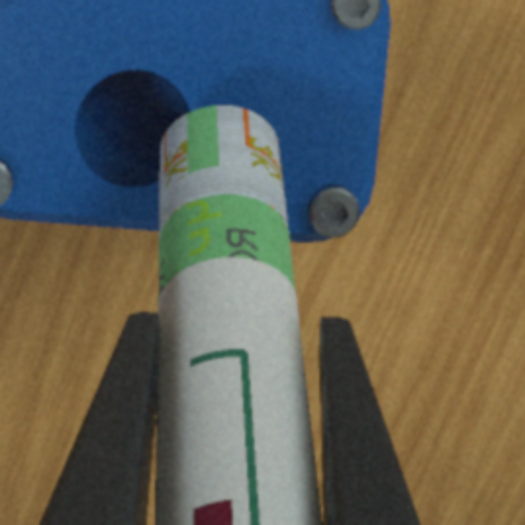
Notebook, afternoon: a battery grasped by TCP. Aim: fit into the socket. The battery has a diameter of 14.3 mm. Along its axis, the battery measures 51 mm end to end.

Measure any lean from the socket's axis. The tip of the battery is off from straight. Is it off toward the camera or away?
toward

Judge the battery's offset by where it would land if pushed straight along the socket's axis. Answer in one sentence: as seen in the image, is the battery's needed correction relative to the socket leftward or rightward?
Its needed correction is leftward.

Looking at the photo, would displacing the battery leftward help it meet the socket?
Yes

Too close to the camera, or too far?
Too far.

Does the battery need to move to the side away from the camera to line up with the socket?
No

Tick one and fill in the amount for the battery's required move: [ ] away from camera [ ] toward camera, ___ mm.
Toward camera, 1.0 mm
